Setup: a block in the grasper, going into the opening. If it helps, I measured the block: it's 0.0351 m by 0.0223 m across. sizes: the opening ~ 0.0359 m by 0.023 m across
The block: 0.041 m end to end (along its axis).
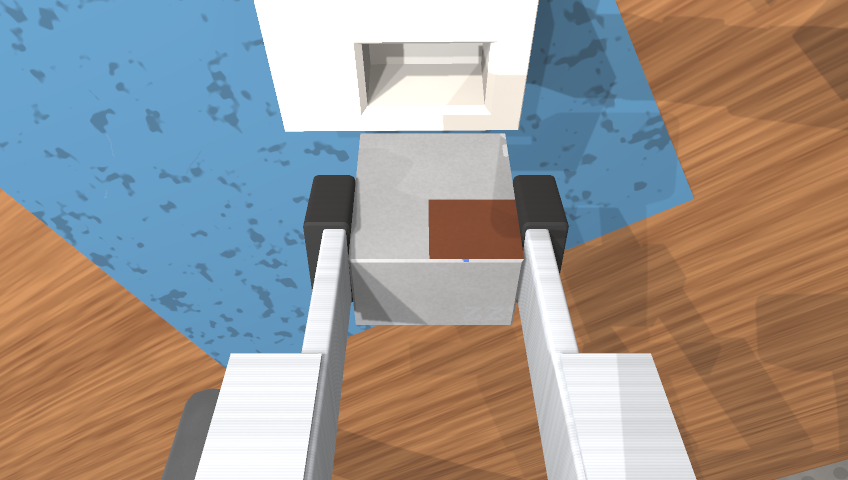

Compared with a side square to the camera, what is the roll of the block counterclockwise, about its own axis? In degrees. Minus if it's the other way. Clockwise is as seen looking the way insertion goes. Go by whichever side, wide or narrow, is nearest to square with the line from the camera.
-2.0

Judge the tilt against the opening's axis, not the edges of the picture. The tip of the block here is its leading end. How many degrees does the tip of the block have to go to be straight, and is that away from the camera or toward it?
6.9°, toward the camera

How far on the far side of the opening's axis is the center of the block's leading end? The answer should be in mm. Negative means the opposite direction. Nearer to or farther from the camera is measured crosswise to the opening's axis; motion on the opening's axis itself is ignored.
-1.9
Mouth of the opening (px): (426, 80)
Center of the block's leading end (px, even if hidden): (431, 167)
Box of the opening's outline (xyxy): [361, 47, 491, 110]
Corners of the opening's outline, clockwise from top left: (361, 48), (491, 47), (484, 109), (367, 110)
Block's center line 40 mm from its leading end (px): (434, 290)
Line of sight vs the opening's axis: 40.1°
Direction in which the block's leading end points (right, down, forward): [0.00, -0.72, 0.69]
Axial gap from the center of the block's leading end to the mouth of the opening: 35.7 mm
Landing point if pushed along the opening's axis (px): (430, 75)
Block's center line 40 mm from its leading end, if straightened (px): (433, 302)
